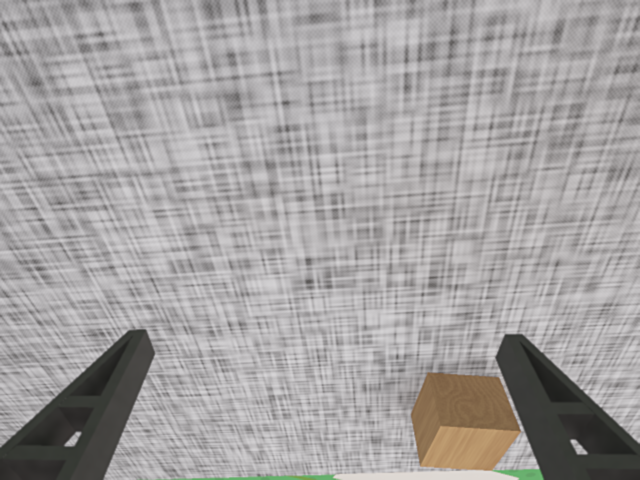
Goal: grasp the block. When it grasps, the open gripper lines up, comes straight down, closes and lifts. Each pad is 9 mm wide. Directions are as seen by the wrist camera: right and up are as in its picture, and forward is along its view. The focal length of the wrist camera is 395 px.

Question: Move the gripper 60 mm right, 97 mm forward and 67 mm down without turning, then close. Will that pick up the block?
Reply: Yes
